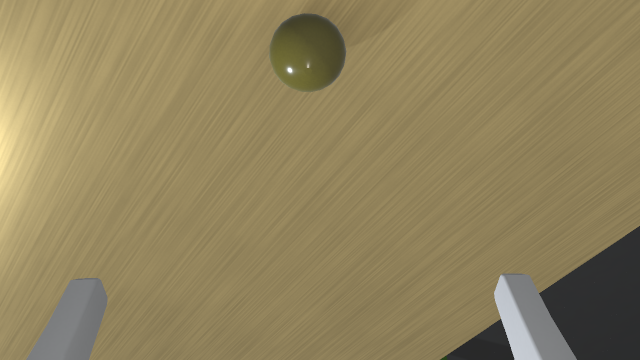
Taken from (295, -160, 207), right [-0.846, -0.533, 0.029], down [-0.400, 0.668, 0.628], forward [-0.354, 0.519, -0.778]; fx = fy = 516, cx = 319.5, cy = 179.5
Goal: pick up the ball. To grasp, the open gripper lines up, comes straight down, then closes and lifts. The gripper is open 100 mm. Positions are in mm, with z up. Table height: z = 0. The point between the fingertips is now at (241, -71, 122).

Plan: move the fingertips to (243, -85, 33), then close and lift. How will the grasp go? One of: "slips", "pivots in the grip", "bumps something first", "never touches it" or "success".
never touches it

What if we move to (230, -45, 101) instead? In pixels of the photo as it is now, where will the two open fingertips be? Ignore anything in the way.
(132, 295) and (444, 291)

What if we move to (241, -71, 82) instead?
(141, 189) and (460, 187)
